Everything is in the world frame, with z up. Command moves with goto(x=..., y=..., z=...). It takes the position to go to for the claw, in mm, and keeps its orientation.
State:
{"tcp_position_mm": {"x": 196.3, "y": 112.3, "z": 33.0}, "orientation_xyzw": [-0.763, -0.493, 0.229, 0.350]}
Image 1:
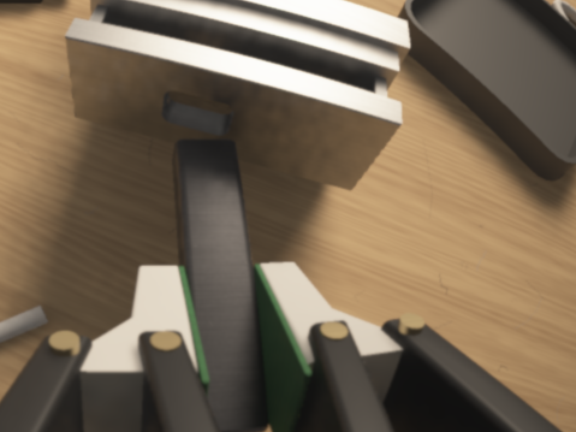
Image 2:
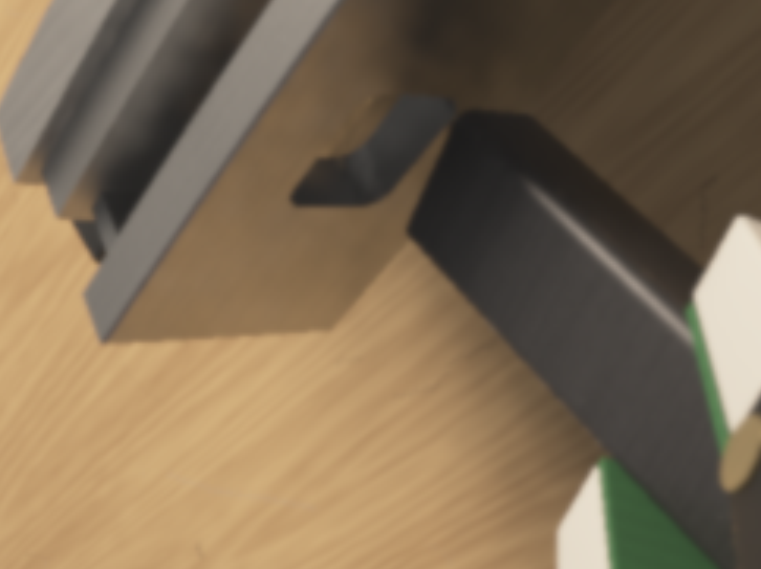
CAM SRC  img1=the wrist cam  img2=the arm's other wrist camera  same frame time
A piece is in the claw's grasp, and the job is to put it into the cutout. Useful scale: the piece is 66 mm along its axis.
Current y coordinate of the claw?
112.3 mm
